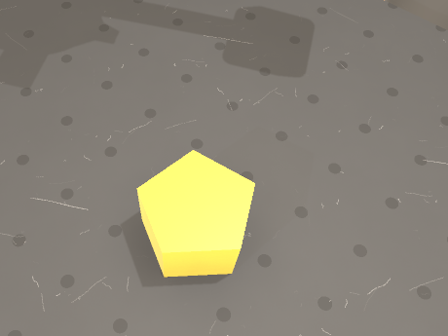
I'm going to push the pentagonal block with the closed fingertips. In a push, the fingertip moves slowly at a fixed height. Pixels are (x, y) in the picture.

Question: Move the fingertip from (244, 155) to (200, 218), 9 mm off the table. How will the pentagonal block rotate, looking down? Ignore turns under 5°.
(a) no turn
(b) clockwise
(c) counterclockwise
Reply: a
